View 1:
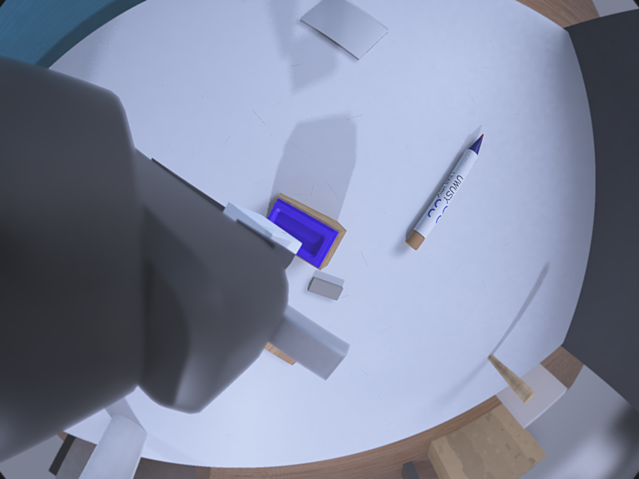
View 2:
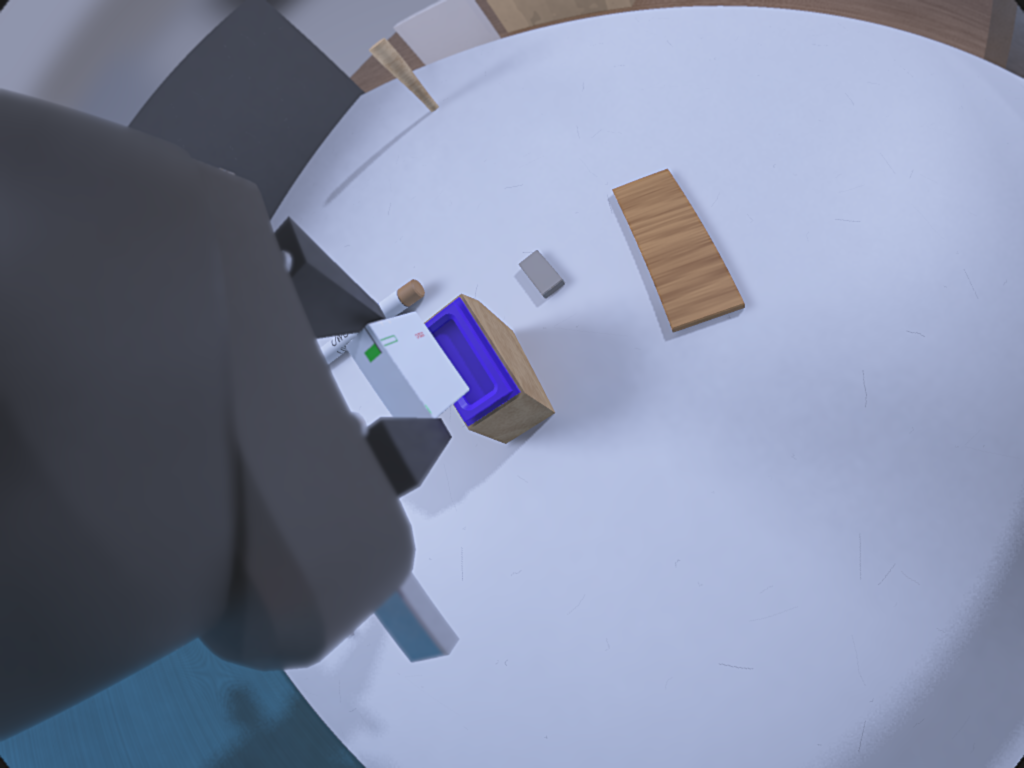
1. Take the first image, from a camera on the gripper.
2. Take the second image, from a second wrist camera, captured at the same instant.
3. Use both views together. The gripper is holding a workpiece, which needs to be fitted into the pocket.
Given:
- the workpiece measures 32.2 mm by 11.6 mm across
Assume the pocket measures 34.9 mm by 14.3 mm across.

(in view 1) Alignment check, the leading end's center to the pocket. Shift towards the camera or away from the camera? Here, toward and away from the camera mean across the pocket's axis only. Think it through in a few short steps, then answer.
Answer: View 1: leading end at (274, 237), pocket at (294, 232)
View 2: leading end at (430, 359), pocket at (457, 361)
Let g be the gap along the axis, d the offset away from view 1's camera, and s the offset downward in view 1
s ≈ 1.5 mm
In view 1 it looks 11.0 mm out along the axis: 0.36 g + 0.93 d - 0.01 s = 11.0
In view 2 it looks 9.4 mm out along the axis: 0.39 g - 0.85 d - 0.35 s = 9.4
Solving: g = 27.8 mm, d = 1.1 mm
Answer: Towards
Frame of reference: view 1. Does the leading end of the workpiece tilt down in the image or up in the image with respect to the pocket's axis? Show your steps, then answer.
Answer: Leading end at (274, 237)
10 mm back along its center line: (264, 234)
If it were straight, that would be at (266, 238)
The difference has a component of 4.3 px up in the image
At about 1.99 px/mm, that's 4.3 / 1.99 = 2.2 mm
Its back end leans asin(2.2 / 10) = 13° that way, so its leading end points down in the image
Answer: Down
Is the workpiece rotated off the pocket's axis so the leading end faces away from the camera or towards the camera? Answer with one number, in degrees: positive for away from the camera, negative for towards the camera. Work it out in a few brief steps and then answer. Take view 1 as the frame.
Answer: Leading end at (274, 237)
10 mm back along its center line: (264, 234)
If it were straight, that would be at (266, 238)
The difference has a component of 1.6 px away from the camera
At about 1.75 px/mm, that's 1.6 / 1.75 = 0.9 mm
Its back end leans asin(0.9 / 10) = 5° that way, so its leading end points towards the camera
Answer: -5
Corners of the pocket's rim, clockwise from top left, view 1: (277, 210), (323, 236), (312, 256), (268, 229)
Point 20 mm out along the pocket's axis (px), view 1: (282, 233)
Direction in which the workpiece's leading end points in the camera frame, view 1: [0.37, 0.15, 0.92]
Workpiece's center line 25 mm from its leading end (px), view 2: (392, 379)
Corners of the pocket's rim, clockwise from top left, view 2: (423, 336), (449, 316), (494, 388), (466, 407)
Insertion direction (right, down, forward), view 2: [0.26, -0.06, 0.96]
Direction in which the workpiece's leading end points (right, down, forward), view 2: [0.25, -0.29, 0.92]
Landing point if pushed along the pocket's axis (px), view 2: (461, 359)
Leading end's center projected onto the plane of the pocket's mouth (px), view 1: (293, 235)
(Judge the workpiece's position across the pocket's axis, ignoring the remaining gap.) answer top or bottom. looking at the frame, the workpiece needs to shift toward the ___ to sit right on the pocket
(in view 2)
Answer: bottom
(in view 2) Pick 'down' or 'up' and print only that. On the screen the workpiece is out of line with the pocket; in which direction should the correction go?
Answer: down
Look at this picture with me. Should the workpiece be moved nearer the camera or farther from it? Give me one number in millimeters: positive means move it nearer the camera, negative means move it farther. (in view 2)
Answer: -1.6 mm
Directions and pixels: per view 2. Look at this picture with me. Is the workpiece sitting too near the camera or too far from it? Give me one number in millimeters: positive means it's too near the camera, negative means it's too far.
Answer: +1.6 mm
